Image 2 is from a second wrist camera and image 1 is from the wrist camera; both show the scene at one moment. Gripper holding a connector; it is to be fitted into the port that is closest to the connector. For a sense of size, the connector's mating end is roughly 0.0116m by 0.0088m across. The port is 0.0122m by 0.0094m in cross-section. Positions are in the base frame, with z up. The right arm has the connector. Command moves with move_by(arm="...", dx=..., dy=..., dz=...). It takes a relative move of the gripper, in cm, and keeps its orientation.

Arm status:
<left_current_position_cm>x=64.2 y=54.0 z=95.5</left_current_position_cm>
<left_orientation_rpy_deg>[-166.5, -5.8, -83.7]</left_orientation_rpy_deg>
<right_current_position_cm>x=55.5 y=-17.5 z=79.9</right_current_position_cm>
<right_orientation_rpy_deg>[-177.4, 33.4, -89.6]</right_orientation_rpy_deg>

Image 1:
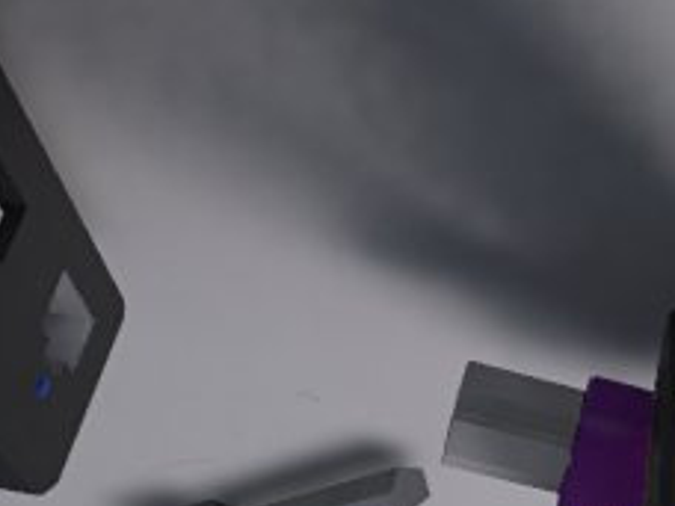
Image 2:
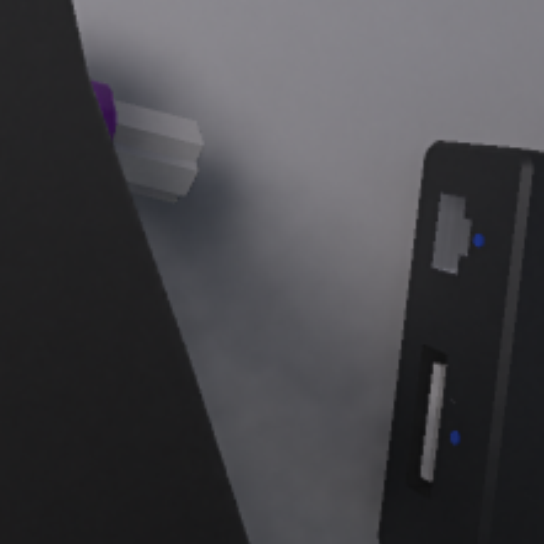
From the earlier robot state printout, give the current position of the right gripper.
x=55.5 y=-17.5 z=79.9
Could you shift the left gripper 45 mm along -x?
move_by(arm="left", dx=-4.5, dy=0.0, dz=0.0)
